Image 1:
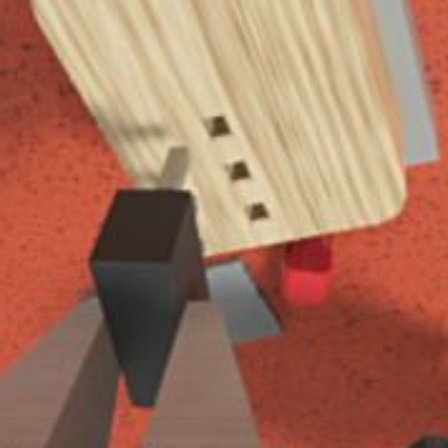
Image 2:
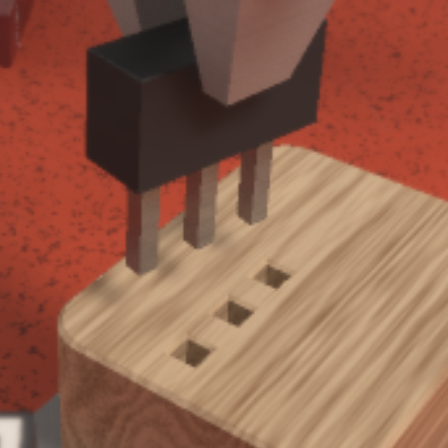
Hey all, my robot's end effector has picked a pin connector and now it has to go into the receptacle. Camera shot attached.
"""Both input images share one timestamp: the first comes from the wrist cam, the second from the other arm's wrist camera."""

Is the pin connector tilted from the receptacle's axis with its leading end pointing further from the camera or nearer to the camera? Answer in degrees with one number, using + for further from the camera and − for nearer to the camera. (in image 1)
2
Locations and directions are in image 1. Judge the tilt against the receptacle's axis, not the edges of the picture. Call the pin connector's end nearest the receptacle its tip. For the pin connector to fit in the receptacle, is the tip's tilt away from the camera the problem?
Yes
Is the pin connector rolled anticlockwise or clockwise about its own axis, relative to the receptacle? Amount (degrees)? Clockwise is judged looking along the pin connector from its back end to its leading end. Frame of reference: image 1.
Clockwise, 15 degrees
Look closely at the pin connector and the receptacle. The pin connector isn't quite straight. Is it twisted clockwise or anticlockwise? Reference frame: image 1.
clockwise
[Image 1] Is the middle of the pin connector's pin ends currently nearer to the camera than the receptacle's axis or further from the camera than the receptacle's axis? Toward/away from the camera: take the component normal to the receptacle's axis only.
Further
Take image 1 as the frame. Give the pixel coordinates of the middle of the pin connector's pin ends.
[189, 201]
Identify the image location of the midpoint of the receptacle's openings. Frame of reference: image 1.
[236, 173]
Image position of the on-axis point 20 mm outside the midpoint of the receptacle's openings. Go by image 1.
[224, 238]
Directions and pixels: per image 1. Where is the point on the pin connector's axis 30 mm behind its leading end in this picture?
[159, 308]
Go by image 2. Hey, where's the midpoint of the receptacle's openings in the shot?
[233, 309]
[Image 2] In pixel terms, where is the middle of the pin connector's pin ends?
[198, 241]
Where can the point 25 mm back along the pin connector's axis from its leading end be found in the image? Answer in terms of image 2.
[206, 108]
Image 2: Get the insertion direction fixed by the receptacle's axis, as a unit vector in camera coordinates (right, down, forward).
[-0.01, 0.88, 0.48]
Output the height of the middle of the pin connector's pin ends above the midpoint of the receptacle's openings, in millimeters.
9 mm
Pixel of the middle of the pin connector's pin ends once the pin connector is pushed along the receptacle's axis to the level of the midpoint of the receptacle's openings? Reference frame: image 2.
[196, 283]
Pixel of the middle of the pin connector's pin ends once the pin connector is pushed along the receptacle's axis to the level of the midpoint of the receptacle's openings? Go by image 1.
[195, 174]
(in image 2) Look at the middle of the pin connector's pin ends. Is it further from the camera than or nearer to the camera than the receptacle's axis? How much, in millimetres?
Further, 6 mm
